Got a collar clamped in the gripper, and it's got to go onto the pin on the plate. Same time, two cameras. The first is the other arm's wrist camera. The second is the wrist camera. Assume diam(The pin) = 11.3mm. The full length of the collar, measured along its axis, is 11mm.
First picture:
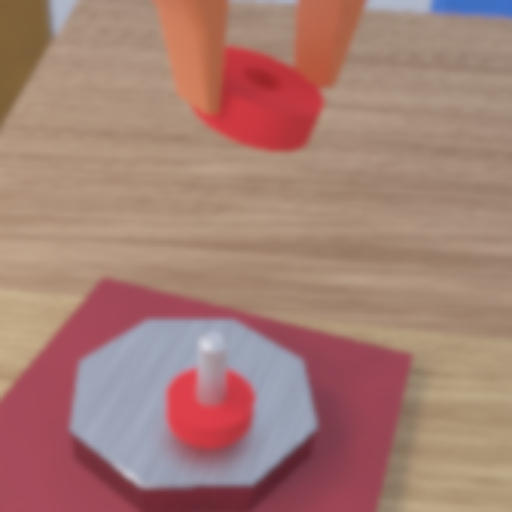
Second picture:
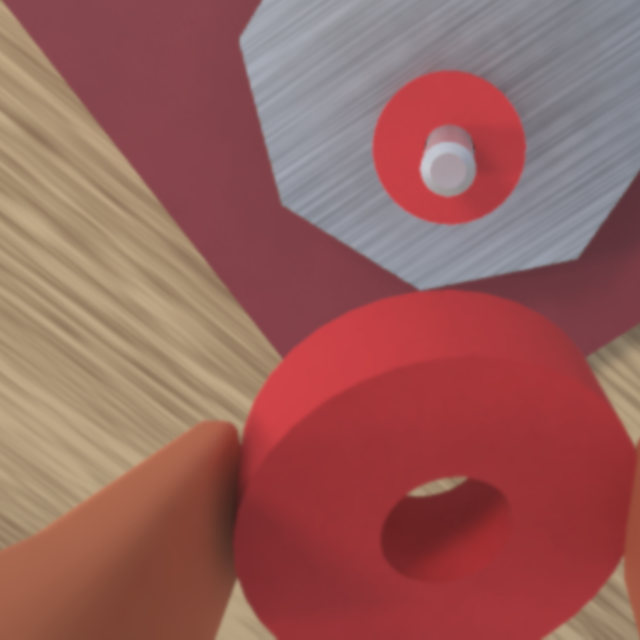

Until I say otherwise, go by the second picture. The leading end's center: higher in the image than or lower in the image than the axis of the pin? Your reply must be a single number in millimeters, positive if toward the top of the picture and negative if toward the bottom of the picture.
-13.3
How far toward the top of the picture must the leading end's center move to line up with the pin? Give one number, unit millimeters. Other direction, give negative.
13.3
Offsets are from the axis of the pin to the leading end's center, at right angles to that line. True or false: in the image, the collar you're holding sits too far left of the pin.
True
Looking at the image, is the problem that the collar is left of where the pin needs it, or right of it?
It's left of it.
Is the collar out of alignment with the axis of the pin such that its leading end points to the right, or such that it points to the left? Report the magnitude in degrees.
left, 10°
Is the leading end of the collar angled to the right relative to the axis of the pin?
no
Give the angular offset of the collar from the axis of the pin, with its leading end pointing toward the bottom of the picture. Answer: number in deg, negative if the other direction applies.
-11
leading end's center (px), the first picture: (249,116)
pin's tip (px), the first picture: (213,338)
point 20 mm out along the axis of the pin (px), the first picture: (215,295)
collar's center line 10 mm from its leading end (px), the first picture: (261,84)
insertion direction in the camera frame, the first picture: [-0.06, 0.74, 0.67]
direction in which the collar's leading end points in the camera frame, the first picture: [-0.32, 0.67, 0.67]
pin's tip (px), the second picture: (448,170)
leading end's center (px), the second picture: (428,448)
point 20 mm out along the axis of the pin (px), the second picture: (447,188)
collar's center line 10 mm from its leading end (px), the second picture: (445,519)
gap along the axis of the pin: 91.7 mm
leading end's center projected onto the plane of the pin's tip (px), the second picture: (443,234)
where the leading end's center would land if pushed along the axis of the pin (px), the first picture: (232,358)
